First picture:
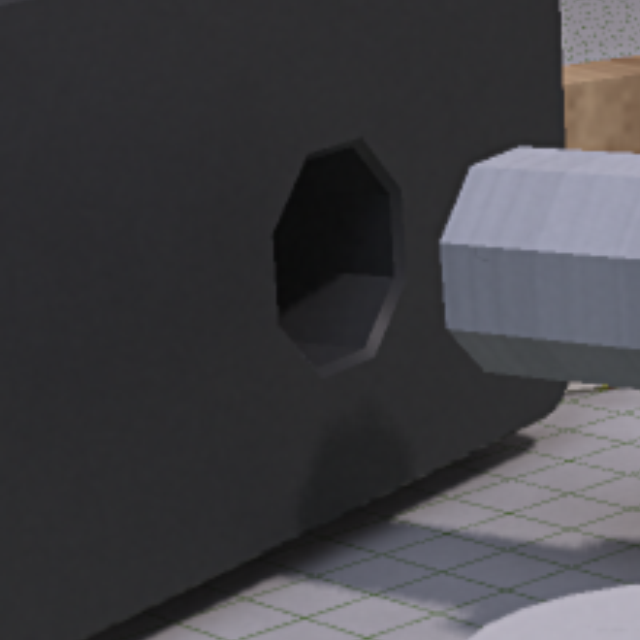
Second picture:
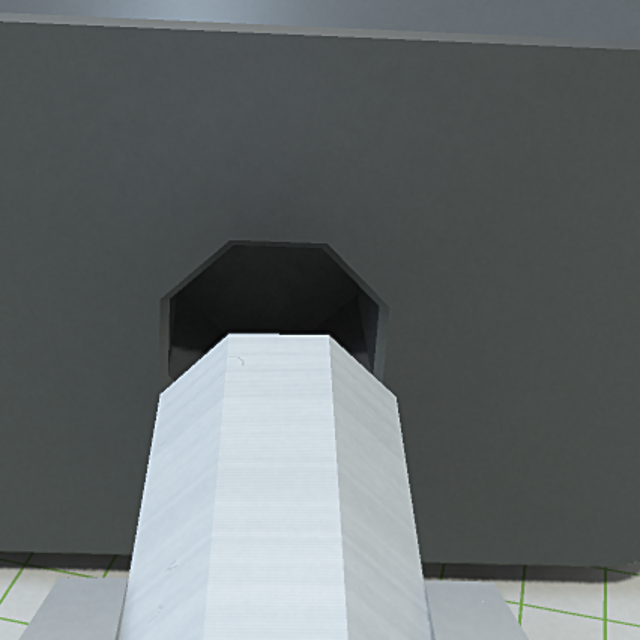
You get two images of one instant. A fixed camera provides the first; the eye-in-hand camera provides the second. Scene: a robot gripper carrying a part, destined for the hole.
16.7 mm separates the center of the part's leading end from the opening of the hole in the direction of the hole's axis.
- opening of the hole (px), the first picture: [341, 257]
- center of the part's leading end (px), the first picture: [502, 259]
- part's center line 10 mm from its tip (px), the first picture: [603, 268]
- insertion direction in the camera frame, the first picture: [-0.79, -0.12, 0.60]
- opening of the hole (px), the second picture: [273, 345]
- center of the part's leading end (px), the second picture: [277, 437]
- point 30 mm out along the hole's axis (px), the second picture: [281, 555]
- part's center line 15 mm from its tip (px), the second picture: [276, 559]
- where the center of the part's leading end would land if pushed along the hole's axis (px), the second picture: [273, 335]
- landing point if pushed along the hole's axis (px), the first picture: [340, 247]
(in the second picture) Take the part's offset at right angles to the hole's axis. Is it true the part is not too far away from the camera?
Yes
